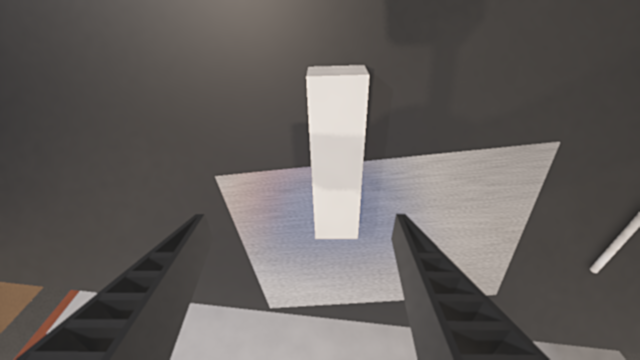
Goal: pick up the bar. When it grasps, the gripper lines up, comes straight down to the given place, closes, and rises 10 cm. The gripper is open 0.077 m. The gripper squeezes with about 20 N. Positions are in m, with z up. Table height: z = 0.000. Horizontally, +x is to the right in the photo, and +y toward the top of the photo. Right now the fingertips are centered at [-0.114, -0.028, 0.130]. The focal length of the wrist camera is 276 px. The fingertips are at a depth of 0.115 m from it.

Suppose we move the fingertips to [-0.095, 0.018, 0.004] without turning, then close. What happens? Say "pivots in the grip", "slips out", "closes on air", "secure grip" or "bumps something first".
closes on air

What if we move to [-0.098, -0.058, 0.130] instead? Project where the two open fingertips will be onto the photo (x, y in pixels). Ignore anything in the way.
[256, 272] and [416, 272]

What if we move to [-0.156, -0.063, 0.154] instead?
[111, 323] and [292, 324]

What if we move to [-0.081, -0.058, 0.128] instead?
[292, 267] and [450, 267]

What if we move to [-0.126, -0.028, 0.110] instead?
[197, 196] and [358, 196]

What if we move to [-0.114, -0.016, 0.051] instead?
[247, 122] and [370, 122]

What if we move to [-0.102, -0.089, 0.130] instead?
[256, 306] and [398, 306]

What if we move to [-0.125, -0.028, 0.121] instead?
[190, 212] and [363, 211]

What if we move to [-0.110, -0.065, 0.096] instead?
[249, 229] and [378, 228]
